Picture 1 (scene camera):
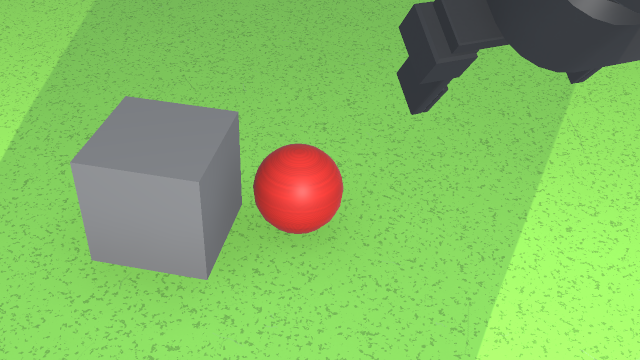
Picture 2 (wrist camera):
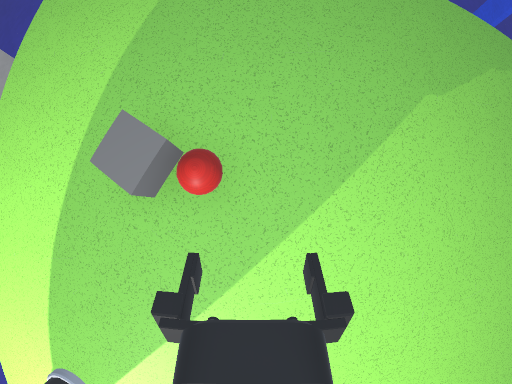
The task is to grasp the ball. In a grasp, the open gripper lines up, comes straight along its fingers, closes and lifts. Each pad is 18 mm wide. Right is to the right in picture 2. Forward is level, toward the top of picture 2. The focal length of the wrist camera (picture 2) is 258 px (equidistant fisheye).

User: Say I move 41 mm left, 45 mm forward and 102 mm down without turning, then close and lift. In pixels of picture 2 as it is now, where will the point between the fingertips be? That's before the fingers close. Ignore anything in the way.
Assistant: [212, 196]

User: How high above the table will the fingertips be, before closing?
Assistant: 12 mm

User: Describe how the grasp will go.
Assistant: A finger catches its edge, and pushes it aside.

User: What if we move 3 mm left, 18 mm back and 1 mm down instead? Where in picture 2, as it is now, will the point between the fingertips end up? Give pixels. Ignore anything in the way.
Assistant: [248, 290]

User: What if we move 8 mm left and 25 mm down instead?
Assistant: [240, 255]

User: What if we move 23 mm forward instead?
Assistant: [252, 226]

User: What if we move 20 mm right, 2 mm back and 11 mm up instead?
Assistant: [286, 269]
